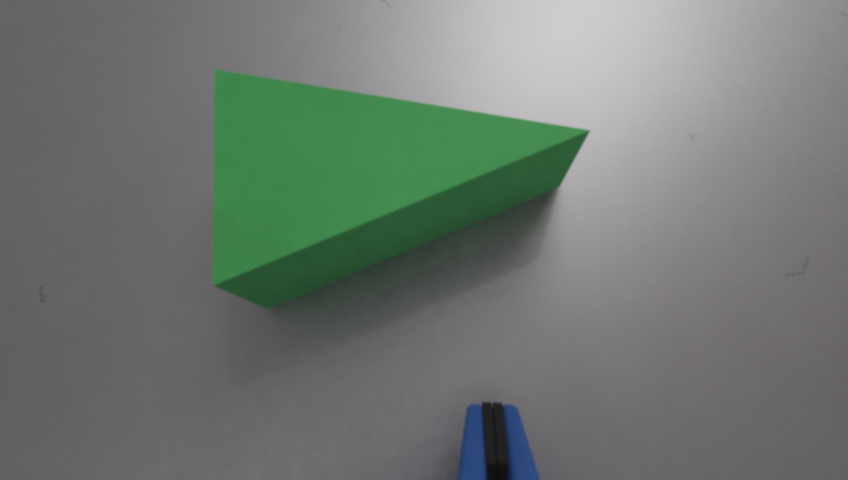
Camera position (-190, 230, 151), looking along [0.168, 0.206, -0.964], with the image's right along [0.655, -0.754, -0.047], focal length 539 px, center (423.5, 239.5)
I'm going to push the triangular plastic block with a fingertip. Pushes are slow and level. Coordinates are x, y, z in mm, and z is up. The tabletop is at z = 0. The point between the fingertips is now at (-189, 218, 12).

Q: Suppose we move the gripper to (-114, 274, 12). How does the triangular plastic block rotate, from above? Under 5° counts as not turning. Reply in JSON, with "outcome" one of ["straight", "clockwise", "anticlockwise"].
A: {"outcome": "anticlockwise"}

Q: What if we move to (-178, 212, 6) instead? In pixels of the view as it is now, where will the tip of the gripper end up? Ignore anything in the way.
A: (535, 397)

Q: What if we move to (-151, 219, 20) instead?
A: (587, 287)

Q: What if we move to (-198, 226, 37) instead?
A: (438, 429)

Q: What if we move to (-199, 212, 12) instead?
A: (483, 467)
